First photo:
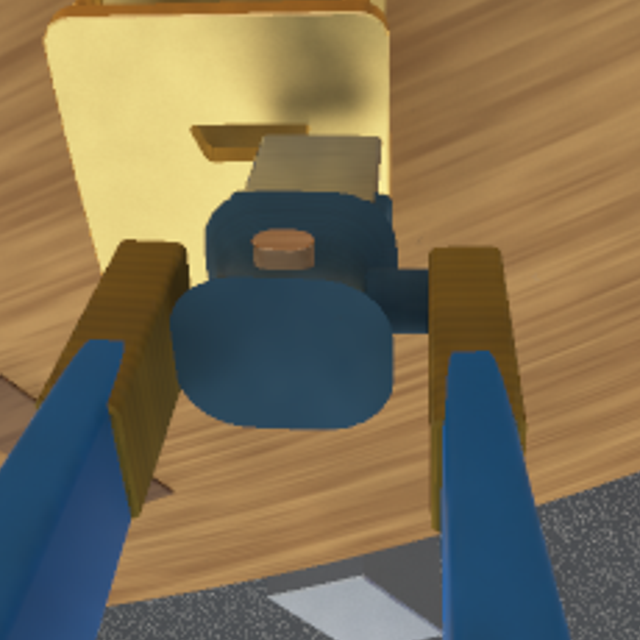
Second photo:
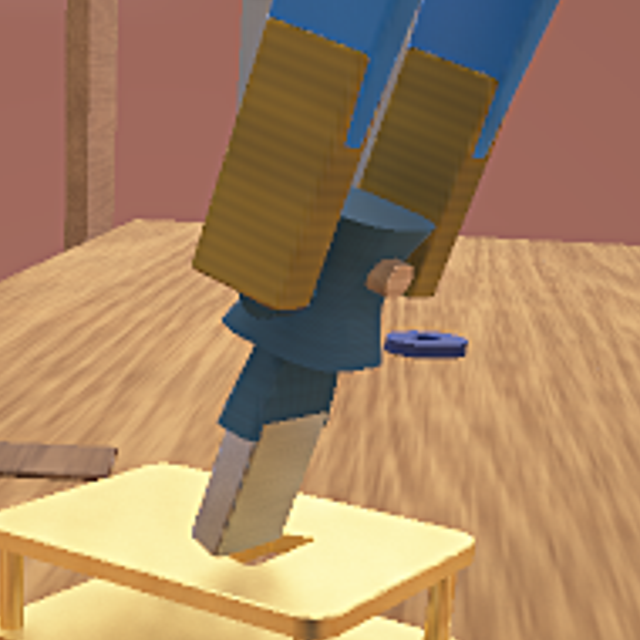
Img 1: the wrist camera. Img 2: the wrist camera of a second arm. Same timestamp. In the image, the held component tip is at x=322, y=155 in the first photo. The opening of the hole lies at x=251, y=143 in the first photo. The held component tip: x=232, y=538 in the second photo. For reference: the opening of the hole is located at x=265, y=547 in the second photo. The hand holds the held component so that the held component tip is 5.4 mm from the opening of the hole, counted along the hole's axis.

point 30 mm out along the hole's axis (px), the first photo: x=238, y=262
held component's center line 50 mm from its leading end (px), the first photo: x=290, y=311
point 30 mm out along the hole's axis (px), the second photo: x=276, y=387
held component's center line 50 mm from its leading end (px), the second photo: x=329, y=267
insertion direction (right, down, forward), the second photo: [-0.03, 0.93, 0.37]
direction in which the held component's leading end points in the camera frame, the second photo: [-0.28, 0.84, 0.47]
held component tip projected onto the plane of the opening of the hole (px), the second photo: x=230, y=566
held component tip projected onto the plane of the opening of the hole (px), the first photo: x=323, y=136
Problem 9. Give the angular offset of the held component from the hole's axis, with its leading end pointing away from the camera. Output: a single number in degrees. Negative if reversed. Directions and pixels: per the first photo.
15
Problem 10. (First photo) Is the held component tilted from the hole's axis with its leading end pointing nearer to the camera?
no
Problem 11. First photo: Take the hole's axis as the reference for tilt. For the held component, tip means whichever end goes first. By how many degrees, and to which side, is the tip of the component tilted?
5° to the right
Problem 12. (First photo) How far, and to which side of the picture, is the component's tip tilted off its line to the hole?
5° to the right
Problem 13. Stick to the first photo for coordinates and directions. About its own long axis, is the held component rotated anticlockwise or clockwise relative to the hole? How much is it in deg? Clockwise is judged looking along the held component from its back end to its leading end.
0 deg
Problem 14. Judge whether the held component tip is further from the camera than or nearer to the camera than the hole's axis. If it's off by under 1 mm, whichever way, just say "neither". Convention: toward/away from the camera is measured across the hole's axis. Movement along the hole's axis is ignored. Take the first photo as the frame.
nearer
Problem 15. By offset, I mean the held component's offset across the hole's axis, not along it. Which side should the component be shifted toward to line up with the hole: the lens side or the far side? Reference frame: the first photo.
the far side
